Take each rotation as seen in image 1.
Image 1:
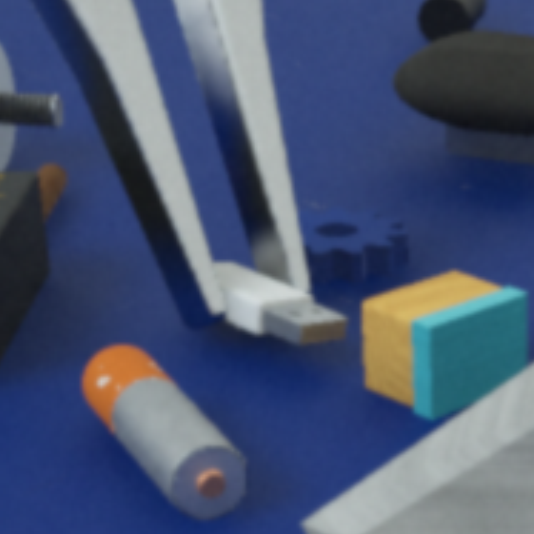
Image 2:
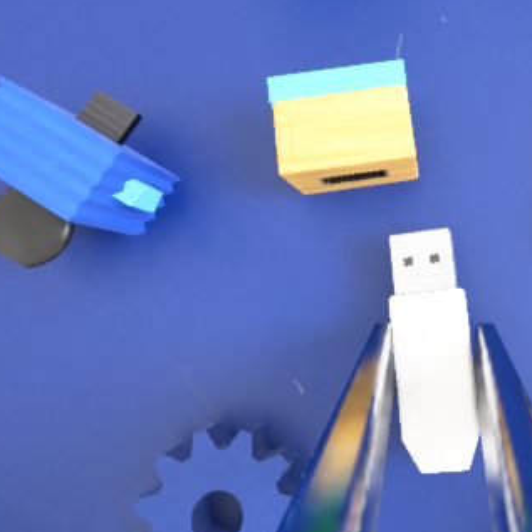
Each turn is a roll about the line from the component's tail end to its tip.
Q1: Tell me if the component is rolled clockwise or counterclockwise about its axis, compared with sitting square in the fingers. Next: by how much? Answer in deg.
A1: 9° clockwise
